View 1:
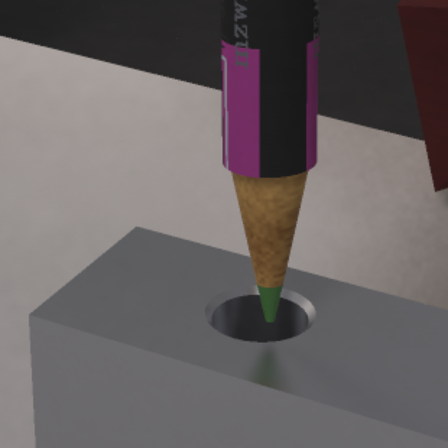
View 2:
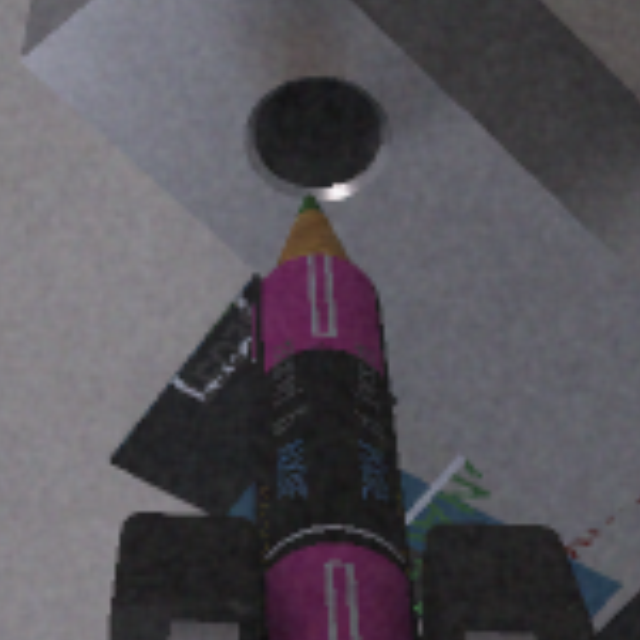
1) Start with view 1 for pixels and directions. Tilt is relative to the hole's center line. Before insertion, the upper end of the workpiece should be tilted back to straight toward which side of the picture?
Right
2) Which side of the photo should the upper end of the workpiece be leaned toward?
The right.
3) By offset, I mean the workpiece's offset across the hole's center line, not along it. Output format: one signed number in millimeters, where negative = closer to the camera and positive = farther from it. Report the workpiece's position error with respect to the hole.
-6.0
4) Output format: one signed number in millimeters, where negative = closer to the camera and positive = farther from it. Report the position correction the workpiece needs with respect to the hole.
6.0
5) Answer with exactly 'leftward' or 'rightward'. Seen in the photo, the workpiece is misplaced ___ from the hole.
rightward
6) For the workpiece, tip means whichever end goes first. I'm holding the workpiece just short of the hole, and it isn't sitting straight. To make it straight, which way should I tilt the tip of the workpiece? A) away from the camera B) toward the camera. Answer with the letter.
A
